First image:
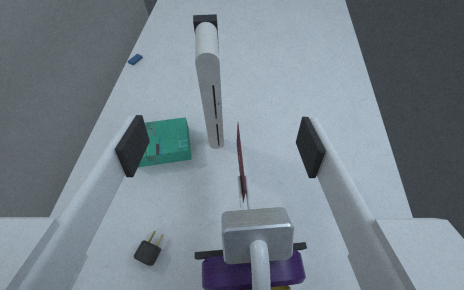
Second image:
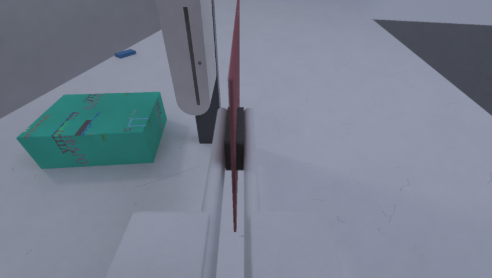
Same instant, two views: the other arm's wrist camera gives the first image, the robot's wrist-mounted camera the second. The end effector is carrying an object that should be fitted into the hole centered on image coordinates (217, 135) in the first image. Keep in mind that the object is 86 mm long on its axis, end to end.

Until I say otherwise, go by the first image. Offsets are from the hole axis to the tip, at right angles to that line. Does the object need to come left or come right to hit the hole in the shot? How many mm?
Left, 26.2 mm

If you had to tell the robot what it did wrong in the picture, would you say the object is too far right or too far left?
I'd say it's too far right.

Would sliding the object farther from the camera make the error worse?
No

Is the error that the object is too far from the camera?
No

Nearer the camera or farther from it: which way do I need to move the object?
Farther from it.
